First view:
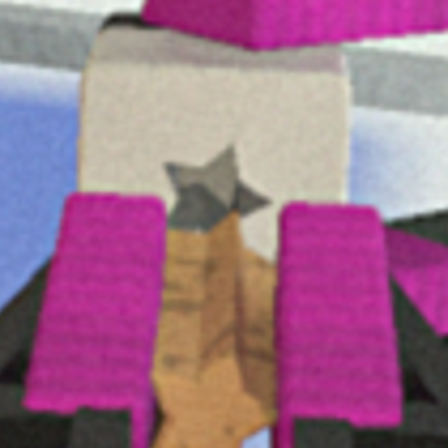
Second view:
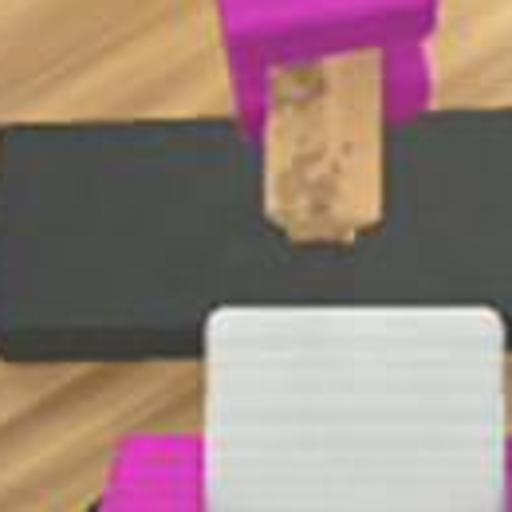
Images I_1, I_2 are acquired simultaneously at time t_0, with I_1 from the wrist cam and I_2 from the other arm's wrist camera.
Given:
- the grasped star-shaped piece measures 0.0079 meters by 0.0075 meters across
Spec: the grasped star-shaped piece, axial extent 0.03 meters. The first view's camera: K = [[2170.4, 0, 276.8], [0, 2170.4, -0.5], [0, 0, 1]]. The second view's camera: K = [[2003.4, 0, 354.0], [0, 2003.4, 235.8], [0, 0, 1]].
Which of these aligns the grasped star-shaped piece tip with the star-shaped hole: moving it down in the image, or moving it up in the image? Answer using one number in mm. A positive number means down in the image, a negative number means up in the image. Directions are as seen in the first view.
-2.3
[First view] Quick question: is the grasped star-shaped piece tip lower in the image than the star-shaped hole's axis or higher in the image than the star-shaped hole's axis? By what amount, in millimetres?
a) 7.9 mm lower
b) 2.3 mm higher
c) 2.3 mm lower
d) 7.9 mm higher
c
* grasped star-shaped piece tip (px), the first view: [217, 264]
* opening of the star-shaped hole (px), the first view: [211, 199]
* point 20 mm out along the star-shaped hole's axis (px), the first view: [205, 279]
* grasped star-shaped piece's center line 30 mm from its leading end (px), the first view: [209, 417]
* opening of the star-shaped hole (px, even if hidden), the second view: [354, 350]
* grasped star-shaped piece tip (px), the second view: [322, 228]
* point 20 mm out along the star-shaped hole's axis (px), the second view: [354, 83]
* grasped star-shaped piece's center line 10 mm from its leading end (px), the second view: [323, 96]
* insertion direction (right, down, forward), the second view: [0.00, 0.94, -0.34]
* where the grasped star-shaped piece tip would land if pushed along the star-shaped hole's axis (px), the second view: [321, 348]
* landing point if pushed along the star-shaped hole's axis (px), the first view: [219, 230]
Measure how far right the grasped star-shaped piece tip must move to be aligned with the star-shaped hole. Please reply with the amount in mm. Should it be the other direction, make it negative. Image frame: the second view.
2.2
